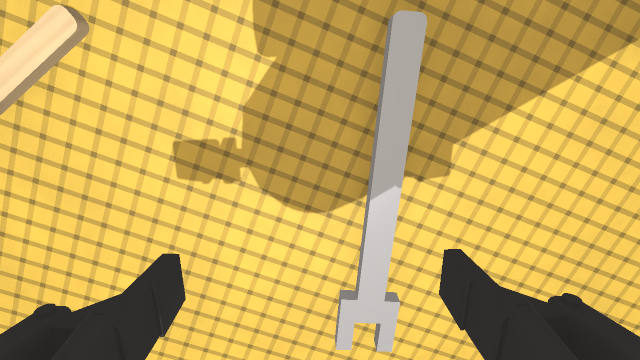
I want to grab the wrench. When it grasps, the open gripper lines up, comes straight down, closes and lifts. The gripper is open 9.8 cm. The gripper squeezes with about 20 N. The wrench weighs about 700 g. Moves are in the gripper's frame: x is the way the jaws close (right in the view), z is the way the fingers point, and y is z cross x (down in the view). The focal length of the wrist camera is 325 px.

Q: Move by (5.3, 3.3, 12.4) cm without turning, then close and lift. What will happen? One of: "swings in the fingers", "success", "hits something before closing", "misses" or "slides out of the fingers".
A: success

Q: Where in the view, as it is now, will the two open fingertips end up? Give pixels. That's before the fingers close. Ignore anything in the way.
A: (317, 219) and (442, 218)

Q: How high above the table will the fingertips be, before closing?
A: 0.8 cm
